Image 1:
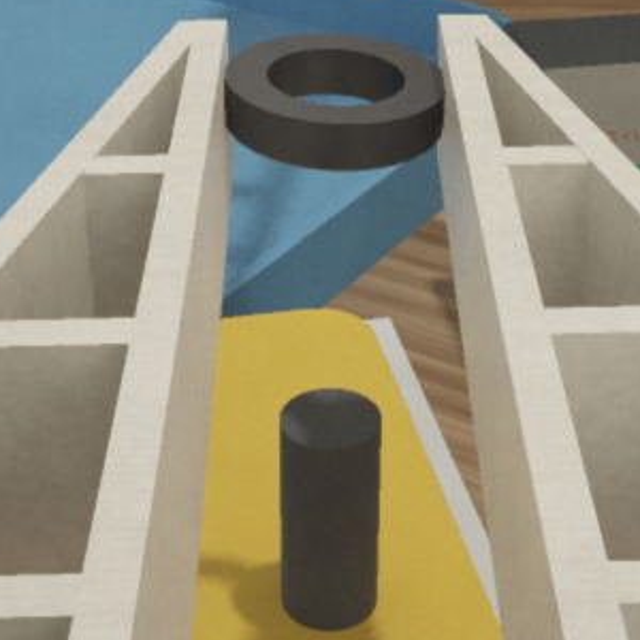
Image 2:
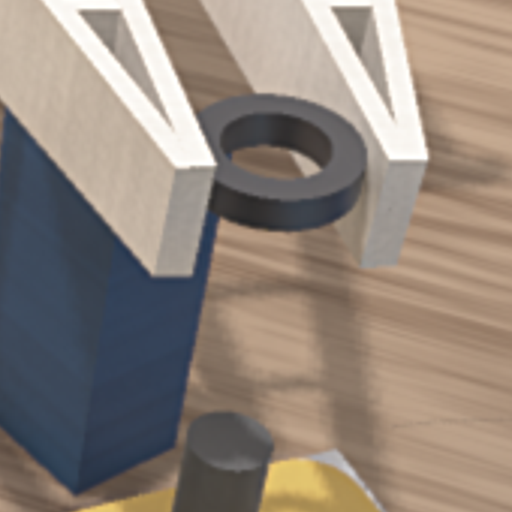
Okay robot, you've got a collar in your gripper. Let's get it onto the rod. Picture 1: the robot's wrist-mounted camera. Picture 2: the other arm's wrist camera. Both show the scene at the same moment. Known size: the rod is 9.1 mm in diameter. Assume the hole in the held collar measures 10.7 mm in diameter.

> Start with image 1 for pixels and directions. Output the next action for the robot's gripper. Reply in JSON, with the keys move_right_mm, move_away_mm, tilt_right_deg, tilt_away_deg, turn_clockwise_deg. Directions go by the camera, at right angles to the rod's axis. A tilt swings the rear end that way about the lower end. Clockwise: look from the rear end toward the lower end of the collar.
{"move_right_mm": 0.0, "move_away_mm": 3.5, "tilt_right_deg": -3, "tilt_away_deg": 0, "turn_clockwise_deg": 0}
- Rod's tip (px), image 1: (330, 417)
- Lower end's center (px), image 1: (333, 123)
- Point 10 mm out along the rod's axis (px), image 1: (331, 321)
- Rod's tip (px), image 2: (230, 440)
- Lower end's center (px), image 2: (270, 179)
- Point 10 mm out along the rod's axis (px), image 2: (246, 367)
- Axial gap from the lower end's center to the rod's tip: 31 mm
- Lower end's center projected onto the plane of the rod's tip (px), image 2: (220, 417)
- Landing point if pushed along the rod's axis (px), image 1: (330, 442)
